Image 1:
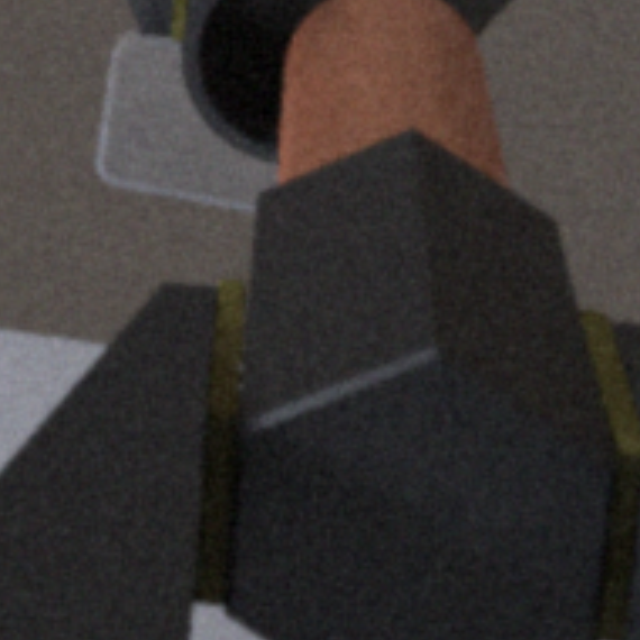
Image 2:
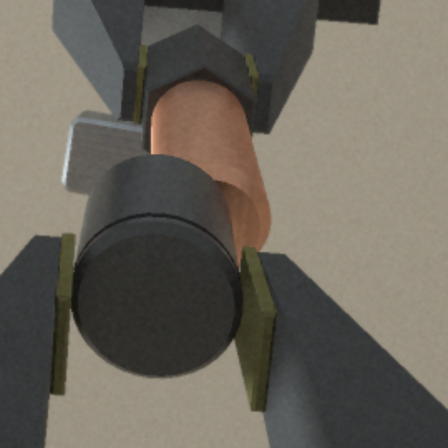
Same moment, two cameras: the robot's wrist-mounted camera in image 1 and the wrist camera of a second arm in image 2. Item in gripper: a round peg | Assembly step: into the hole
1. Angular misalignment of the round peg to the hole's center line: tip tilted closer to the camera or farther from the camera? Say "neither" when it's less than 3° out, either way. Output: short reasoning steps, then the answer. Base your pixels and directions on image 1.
Tip at (383, 69)
50 mm back along its center line: (401, 325)
If it were straight, that would be at (410, 320)
The difference has a component of 5.6 px farther from the camera
At about 12.5 px/mm, that's 5.6 / 12.5 = 0.4 mm
Its back end leans asin(0.4 / 50) = 0° that way
Final answer: neither
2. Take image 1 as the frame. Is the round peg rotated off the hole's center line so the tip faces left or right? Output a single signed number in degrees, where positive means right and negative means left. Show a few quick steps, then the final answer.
Tip at (383, 69)
50 mm back along its center line: (401, 325)
If it were straight, that would be at (410, 320)
The difference has a component of 9.3 px left
At about 13.72 px/mm, that's 9.3 / 13.72 = 0.7 mm
Its back end leans asin(0.7 / 50) = 1° that way, so its tip points right
Final answer: 1
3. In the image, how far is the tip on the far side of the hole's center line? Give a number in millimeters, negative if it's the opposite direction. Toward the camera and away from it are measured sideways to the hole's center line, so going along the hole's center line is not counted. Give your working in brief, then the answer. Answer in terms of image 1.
Tip at (383, 69), hole at (296, 58)
Gap along the axis ≈ 2.3 mm
Pushed straight in, it lands at (382, 60)
Its miss has a component of 5.2 px farther from the camera
Scale that way ≈ 9.38 px/mm
Offset = 5.2 / 9.38 = 0.6 mm
Final answer: 0.6
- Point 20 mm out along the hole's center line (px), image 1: (294, 138)
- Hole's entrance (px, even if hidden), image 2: (157, 223)
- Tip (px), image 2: (211, 224)
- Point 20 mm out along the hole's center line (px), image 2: (158, 171)
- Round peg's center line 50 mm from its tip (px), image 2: (197, 113)
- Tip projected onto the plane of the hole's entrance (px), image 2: (212, 231)
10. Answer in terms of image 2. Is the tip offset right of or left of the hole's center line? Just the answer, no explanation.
Right
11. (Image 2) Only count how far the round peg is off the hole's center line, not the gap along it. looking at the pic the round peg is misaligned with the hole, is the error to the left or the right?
to the right
